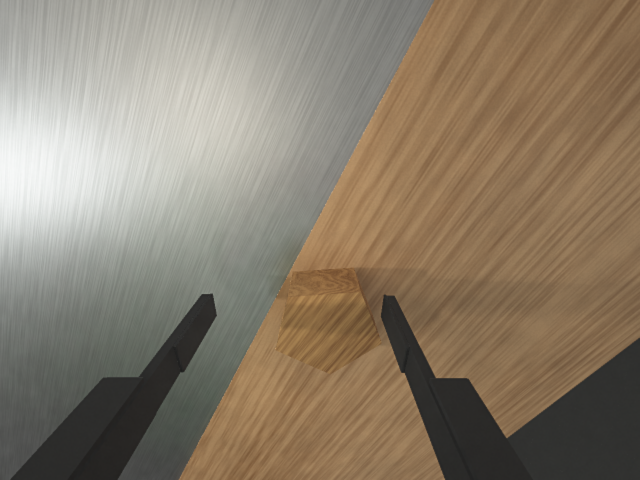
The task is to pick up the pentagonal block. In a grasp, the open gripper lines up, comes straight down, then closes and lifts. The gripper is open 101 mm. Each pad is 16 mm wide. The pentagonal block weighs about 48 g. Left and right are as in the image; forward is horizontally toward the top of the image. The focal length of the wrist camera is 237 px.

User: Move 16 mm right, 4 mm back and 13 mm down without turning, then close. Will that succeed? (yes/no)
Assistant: yes

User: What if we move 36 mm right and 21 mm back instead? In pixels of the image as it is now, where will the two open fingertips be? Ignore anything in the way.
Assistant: (277, 331) and (434, 332)

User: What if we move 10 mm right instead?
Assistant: (232, 304) and (398, 305)

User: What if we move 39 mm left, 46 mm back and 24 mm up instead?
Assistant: (144, 395) and (317, 395)

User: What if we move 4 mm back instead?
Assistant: (215, 310) and (380, 311)

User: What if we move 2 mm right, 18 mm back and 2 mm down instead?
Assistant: (224, 325) and (381, 326)

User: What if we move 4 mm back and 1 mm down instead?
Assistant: (217, 309) and (380, 310)
